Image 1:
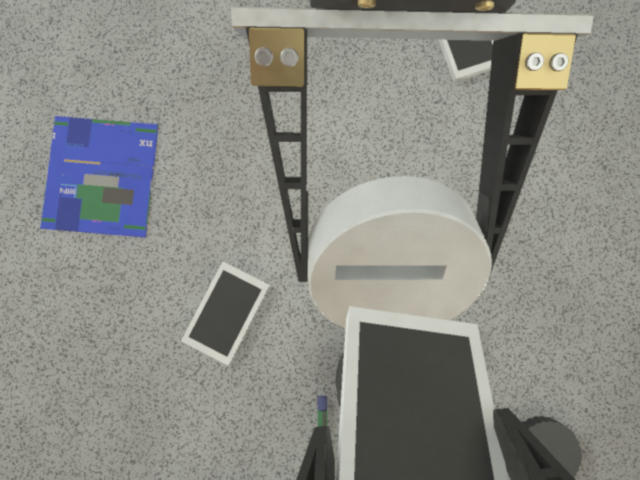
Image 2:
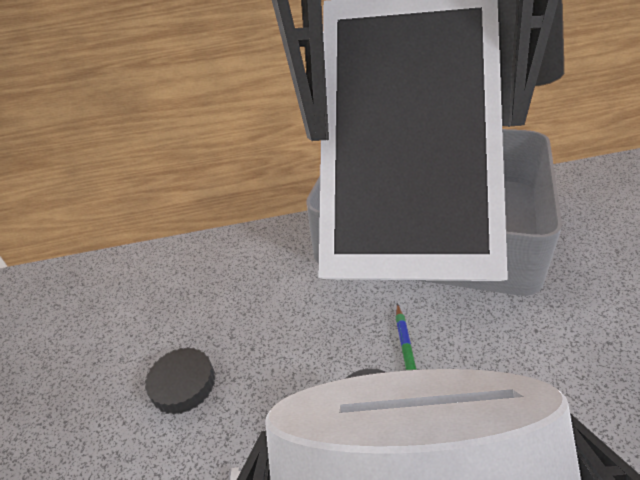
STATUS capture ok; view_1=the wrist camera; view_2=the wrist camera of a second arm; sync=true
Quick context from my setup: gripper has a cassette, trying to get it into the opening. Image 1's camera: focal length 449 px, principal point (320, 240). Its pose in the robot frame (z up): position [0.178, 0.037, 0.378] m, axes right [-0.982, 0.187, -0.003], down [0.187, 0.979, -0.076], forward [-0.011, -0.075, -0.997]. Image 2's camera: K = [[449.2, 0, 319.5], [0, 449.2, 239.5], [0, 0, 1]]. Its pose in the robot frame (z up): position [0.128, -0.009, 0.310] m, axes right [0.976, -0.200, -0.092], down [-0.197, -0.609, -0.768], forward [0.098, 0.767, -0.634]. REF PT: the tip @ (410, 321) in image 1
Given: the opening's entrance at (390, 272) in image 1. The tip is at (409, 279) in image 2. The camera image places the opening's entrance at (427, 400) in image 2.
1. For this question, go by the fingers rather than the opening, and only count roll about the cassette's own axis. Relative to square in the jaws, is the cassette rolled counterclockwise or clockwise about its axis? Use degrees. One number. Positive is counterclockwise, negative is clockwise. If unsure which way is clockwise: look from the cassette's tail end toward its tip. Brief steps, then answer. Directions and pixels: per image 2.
Across its tip, its midline runs from (321, 278) to (503, 280)
Square in the fingers, that would run from (320, 277) to (495, 281)
So it's rolled about 14° clockwise
=> -14
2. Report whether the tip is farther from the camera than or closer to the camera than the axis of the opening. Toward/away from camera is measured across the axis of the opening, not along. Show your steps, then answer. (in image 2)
Image 2: tip at (409, 279), opening at (427, 400)
Image 1: tip at (410, 321), opening at (390, 272)
Let g be the gap along the axis, d the offset away from image 2's camera, and s the offset to the right in image 2
s ≈ -0.5 mm
In image 2 it looks 24.5 mm out along the axis: 0.97 g + 0.24 d = 24.5
In image 1 it looks 15.5 mm out along the axis: 0.73 g + 0.63 d - 0.26 s = 15.5
Solving: g = 26.9 mm, d = -6.8 mm
=> Closer
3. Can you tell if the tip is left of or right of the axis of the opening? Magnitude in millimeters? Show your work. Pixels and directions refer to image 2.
Tip at (409, 279), opening at (427, 400)
Gap along the axis ≈ 26.9 mm
Pushed straight in, it lands at (426, 409)
Its miss has a component of 2.5 px left
Scale that way ≈ 4.77 px/mm
Offset = 2.5 / 4.77 = 0.5 mm
=> 0.5 mm left
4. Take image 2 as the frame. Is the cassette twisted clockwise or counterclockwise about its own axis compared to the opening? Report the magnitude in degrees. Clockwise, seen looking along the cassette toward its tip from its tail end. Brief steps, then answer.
Across its tip, its midline runs from (321, 278) to (503, 280)
Matched to the opening, that would run from (320, 278) to (501, 280)
So it's rolled about 4° clockwise
=> 4 degrees clockwise
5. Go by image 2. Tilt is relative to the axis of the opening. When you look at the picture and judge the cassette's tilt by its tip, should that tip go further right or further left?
The tip should go further right.
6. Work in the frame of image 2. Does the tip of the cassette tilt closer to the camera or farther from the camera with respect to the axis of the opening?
Closer
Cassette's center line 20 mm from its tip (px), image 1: (414, 382)
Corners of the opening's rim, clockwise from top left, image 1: (336, 265), (446, 265), (442, 279), (334, 279)
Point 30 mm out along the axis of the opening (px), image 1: (404, 343)
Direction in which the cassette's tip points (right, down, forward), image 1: [0.09, -0.68, 0.73]
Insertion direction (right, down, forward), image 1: [-0.03, -0.66, 0.75]
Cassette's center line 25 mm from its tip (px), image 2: (408, 165)
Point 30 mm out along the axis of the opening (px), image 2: (410, 265)
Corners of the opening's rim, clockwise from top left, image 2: (340, 404), (512, 389), (524, 396), (339, 413)
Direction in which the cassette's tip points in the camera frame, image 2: [-0.02, 0.99, -0.13]
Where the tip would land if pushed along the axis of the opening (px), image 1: (396, 259)
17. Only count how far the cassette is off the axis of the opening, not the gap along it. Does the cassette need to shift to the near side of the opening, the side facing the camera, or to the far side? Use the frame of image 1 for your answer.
far
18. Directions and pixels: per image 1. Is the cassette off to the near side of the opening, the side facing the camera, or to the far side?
near
